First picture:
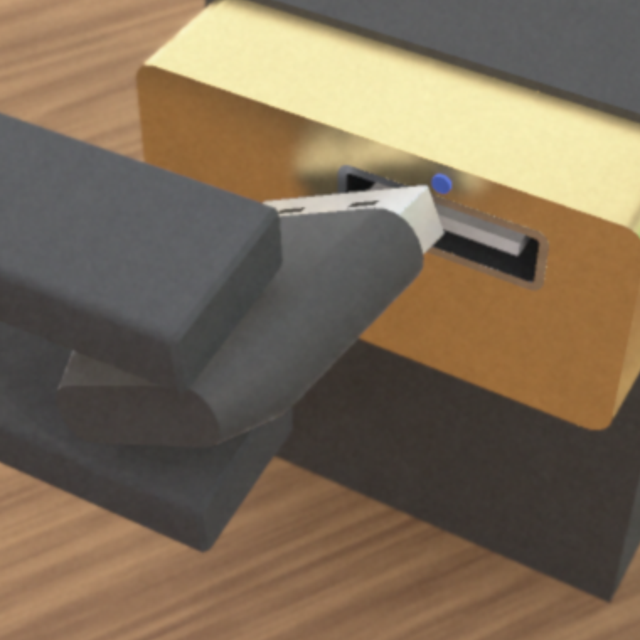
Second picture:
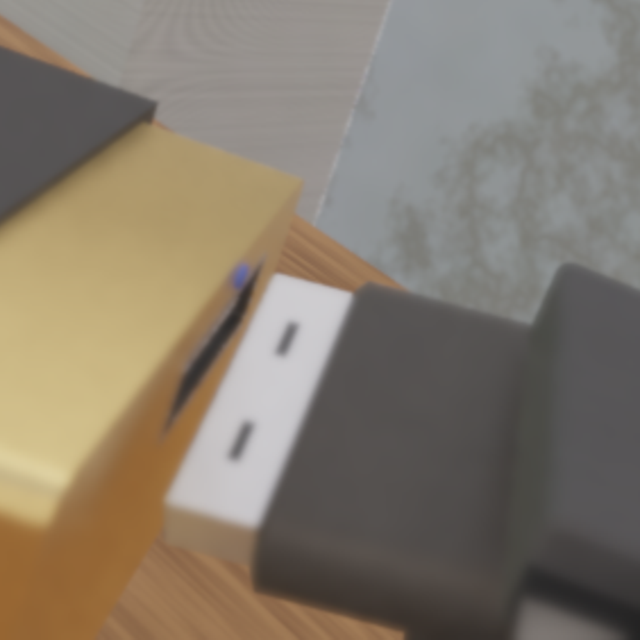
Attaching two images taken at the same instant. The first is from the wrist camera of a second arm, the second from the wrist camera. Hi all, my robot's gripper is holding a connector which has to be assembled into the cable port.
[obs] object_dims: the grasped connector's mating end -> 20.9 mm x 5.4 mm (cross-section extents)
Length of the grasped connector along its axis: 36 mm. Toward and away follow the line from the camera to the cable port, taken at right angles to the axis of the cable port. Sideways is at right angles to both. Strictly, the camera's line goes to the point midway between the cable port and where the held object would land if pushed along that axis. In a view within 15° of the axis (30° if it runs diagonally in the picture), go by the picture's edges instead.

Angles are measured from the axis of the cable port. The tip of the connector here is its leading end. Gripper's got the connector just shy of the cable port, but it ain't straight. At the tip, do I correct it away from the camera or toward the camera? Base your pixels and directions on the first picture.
Toward
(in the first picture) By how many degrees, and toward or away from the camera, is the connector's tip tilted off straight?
4 degrees, away from the camera.
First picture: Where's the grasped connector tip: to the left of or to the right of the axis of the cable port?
Left
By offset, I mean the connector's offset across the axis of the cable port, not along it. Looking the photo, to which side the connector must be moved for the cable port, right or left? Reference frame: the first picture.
Right
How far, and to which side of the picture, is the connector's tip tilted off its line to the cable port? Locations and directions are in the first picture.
5° to the right
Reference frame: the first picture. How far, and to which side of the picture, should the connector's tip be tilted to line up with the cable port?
5° to the left
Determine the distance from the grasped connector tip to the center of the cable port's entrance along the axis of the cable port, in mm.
3.0
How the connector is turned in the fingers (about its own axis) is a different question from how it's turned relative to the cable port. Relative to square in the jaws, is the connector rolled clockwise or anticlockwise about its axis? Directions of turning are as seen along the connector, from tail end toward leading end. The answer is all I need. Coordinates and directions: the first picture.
Anticlockwise
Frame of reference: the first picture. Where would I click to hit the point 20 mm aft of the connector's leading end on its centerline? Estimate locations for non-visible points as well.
(241, 317)
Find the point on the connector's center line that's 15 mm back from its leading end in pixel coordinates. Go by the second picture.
(418, 451)
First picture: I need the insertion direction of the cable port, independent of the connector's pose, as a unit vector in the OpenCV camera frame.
[0.50, -0.60, 0.62]
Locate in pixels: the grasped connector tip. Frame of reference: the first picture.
(351, 216)
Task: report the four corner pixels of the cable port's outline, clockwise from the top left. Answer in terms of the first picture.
(346, 171), (540, 239), (534, 283), (345, 215)
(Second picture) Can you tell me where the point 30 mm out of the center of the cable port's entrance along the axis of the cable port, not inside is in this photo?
(569, 462)
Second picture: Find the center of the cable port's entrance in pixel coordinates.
(217, 339)
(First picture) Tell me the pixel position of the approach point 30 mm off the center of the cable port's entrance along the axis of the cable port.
(289, 420)
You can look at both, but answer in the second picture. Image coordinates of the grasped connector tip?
(222, 398)
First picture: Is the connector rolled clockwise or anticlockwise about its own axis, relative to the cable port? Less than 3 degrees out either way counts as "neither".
Anticlockwise
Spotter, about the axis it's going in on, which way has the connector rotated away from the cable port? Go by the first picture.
Counterclockwise
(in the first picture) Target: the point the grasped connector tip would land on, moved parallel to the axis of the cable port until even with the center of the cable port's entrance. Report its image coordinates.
(365, 199)
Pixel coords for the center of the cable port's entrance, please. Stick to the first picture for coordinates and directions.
(439, 227)
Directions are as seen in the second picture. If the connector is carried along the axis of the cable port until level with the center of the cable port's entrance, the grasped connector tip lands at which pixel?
(184, 385)
